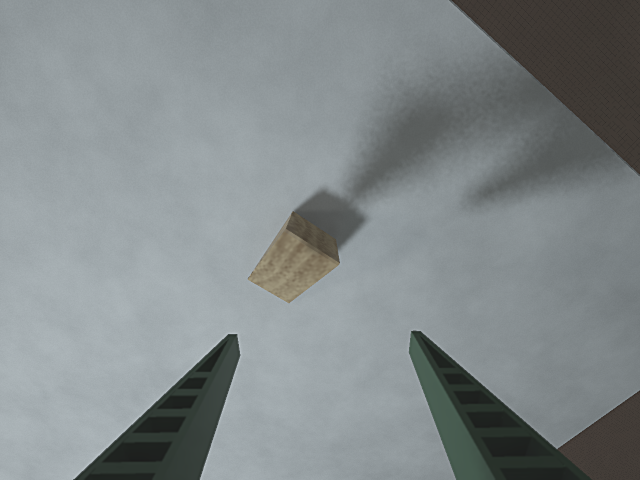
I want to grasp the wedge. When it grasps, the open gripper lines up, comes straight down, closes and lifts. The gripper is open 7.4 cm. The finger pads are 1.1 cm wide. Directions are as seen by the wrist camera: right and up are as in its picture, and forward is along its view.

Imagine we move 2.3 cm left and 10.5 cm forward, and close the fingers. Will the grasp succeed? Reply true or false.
false

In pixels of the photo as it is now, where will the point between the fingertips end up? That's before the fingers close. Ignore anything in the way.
(293, 294)

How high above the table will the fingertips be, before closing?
0.7 cm

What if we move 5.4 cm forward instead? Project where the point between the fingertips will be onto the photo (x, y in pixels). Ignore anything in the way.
(322, 310)

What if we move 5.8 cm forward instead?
(322, 308)
